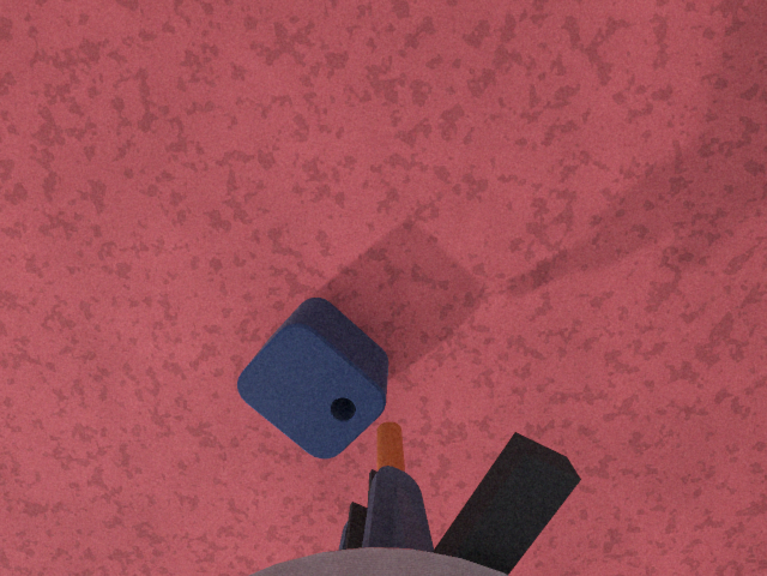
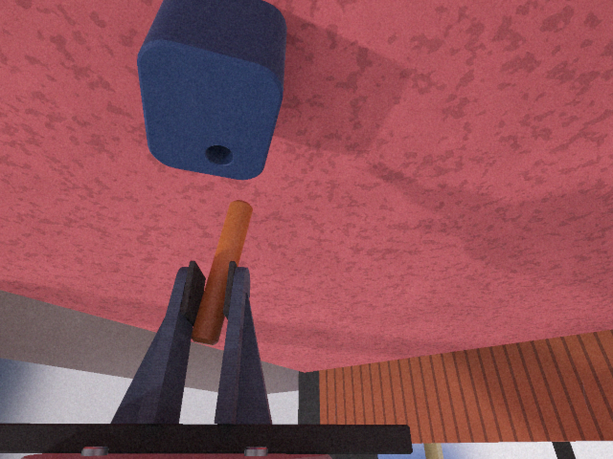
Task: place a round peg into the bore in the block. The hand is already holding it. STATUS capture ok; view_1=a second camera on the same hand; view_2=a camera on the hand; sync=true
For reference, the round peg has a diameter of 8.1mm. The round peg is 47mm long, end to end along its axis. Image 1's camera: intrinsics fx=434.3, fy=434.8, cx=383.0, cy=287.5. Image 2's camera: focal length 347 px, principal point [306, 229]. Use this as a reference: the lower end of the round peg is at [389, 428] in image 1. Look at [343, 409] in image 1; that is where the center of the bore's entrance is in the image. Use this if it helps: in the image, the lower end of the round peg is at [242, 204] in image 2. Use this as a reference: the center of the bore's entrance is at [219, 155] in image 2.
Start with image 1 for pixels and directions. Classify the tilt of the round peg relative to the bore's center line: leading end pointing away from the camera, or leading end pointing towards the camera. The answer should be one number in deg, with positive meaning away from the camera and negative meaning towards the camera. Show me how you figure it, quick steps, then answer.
Leading end at [389, 428]
10 mm back along its center line: [390, 452]
If it were straight, that would be at [388, 447]
The difference has a component of 6.0 px away from the camera
At about 2.9 px/mm, that's 6.0 / 2.9 = 2.1 mm
Its back end leans asin(2.1 / 10) = 12° that way, so its leading end points towards the camera
=> -12
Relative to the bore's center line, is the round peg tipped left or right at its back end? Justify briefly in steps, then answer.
Leading end at [389, 428]
10 mm back along its center line: [390, 452]
If it were straight, that would be at [388, 447]
The difference has a component of 3.1 px right
At about 3.3 px/mm, that's 3.1 / 3.3 = 0.9 mm
Its back end leans asin(0.9 / 10) = 5° that way, so its leading end points left
=> right
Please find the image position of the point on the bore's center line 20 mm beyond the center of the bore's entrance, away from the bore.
[334, 444]
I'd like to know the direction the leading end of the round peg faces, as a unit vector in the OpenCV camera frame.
[-0.03, -0.45, 0.89]
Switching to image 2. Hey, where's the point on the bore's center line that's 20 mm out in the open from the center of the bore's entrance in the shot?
[210, 205]
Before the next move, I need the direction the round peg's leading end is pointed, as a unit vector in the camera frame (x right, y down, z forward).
[0.17, -0.90, 0.40]
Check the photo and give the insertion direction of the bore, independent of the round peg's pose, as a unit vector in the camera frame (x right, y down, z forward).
[0.00, -0.84, 0.54]
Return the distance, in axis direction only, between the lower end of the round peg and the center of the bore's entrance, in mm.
8.1 mm
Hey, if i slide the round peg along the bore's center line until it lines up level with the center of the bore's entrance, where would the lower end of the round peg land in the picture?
[244, 186]
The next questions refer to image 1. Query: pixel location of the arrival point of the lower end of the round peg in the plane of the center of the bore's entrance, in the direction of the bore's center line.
[389, 415]
